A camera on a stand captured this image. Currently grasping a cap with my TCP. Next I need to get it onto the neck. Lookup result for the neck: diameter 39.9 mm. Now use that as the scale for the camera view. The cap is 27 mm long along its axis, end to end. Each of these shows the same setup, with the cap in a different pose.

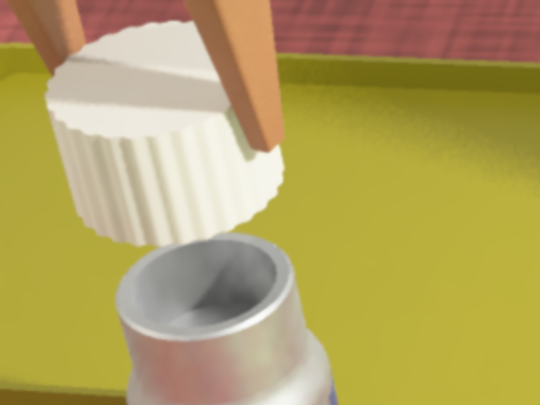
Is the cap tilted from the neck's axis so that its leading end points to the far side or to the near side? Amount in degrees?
0°
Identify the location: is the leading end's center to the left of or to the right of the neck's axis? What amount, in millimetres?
0 mm
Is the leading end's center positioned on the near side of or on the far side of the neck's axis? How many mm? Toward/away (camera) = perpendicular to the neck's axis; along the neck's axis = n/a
0 mm
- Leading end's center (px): (179, 184)
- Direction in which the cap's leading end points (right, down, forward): [0.07, 0.74, 0.67]

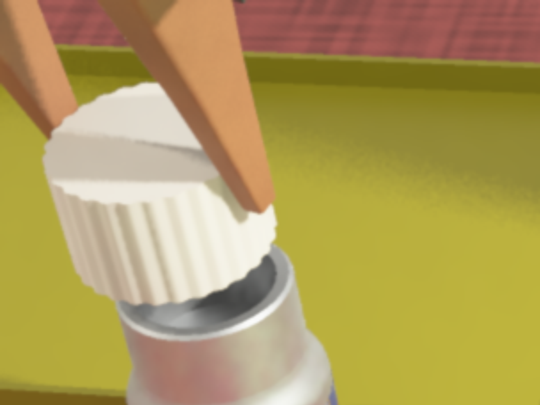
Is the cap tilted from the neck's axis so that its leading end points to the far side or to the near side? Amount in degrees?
Far side, 1°
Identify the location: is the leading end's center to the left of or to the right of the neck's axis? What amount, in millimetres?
Left, 4 mm
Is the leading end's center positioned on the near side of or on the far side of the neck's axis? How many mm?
Far side, 5 mm
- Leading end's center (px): (175, 240)
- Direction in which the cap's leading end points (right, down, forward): [0.08, 0.72, 0.69]

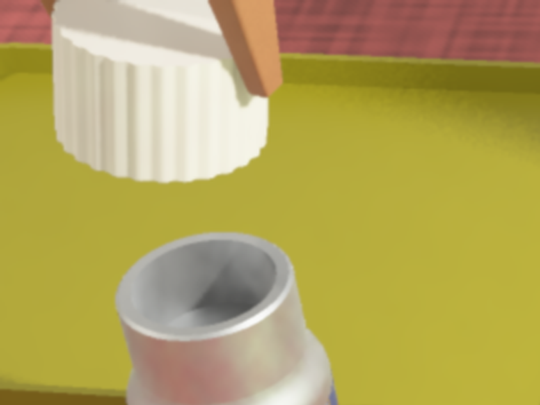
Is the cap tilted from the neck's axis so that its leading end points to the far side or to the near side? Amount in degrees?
Near side, 2°
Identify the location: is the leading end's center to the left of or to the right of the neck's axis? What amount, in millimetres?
Left, 1 mm
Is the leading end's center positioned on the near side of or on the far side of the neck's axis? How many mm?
Far side, 12 mm
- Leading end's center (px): (161, 130)
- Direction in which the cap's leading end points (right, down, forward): [-0.12, 0.80, 0.59]

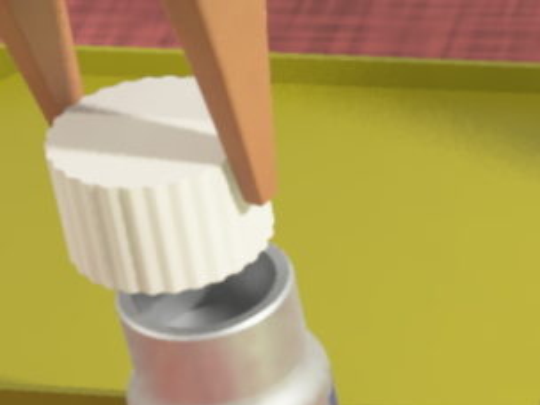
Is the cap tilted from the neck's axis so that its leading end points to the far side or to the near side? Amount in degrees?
Near side, 1°
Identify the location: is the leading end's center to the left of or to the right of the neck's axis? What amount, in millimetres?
Left, 4 mm
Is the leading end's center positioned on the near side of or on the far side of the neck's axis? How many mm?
Far side, 5 mm
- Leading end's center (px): (171, 235)
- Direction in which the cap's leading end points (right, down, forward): [0.04, 0.76, 0.65]

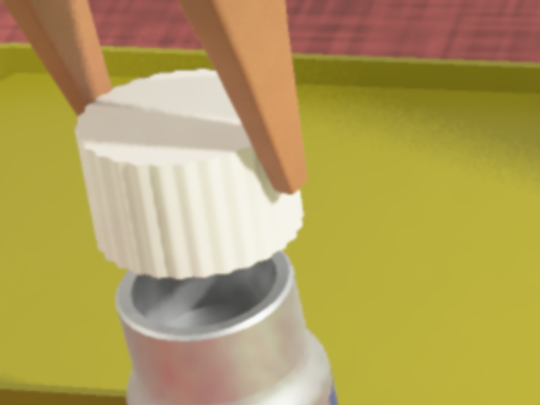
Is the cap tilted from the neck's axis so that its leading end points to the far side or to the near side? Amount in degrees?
Near side, 5°
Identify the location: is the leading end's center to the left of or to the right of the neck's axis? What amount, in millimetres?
Right, 2 mm
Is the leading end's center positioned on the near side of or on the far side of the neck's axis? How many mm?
Far side, 2 mm
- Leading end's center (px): (200, 226)
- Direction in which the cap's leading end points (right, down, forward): [0.03, 0.81, 0.59]
